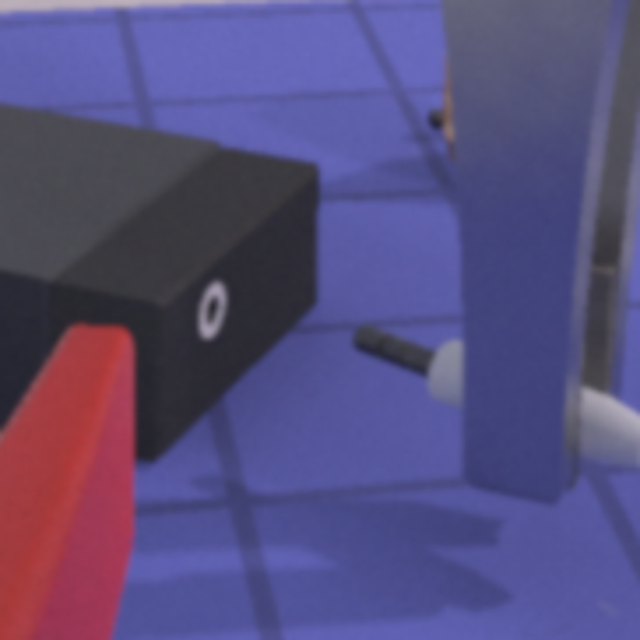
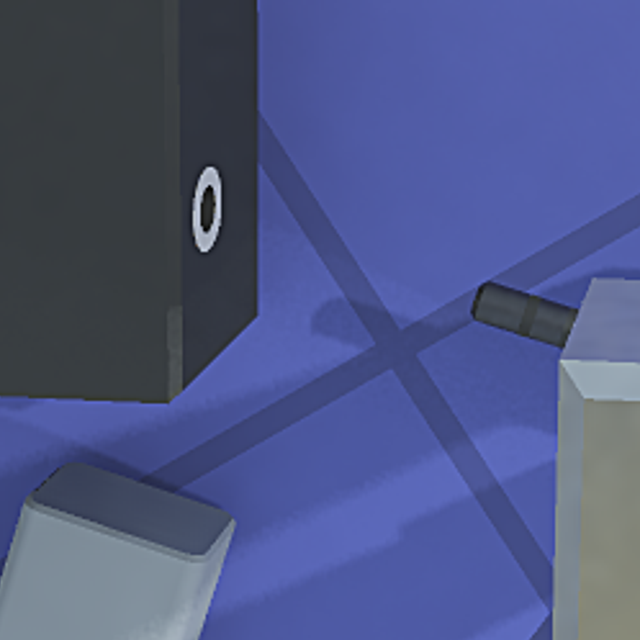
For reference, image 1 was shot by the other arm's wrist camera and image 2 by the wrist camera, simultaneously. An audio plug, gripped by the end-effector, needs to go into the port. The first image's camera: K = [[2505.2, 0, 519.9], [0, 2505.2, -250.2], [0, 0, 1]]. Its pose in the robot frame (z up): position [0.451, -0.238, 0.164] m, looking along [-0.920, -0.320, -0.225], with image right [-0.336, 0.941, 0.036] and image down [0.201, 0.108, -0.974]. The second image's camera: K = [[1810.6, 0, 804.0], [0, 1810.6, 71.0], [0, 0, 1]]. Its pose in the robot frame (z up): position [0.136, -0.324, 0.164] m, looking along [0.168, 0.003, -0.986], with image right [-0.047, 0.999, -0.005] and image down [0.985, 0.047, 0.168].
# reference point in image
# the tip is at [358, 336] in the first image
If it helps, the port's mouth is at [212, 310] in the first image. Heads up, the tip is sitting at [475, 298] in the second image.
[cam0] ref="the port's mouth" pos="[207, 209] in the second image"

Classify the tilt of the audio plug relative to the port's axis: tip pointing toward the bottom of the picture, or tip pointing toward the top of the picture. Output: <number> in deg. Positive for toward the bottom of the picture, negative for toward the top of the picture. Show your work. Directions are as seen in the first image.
Tip at [358, 336]
30 mm back along its center line: [553, 410]
If it were straight, that would be at [583, 381]
The difference has a component of 34.4 px toward the bottom of the picture
At about 8.5 px/mm, that's 34.4 / 8.5 = 4.0 mm
Its rear end leans asin(4.0 / 30) = 8° that way, so its tip points toward the top of the picture
So: -8

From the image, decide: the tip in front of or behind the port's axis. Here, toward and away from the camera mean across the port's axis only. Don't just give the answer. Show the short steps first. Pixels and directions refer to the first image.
The first image: tip at [358, 336], port at [212, 310]
The second image: tip at [475, 298], port at [207, 209]
Let g be the gap along the axis, d the offset away from the first image's camera, and s the offset downward in the first image
s ≈ -0.4 mm
In the first image it looks 18.7 mm out along the axis: 0.92 g + 0.4 d = 18.7
In the second image it looks 6.4 mm across the axis (down is positive): -0.97 d + 0.23 s = 6.4
Solving: g = 23.2 mm, d = -6.7 mm
So: in front

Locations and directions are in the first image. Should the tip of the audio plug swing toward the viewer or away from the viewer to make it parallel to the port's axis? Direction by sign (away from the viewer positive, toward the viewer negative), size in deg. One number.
-14

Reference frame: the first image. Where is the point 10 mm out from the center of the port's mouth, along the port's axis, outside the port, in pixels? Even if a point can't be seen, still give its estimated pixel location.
[281, 323]

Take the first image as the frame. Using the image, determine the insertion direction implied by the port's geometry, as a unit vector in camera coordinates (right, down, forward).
[-0.94, -0.11, 0.32]

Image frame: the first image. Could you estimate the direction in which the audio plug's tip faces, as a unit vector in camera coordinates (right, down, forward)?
[-0.81, -0.17, 0.56]

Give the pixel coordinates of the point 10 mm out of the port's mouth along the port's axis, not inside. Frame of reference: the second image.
[326, 214]

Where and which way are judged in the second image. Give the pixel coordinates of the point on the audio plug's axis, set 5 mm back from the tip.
[533, 317]

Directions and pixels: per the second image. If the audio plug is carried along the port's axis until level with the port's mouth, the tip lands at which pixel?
[194, 285]

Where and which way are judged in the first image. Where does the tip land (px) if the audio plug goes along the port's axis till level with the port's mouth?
[192, 303]
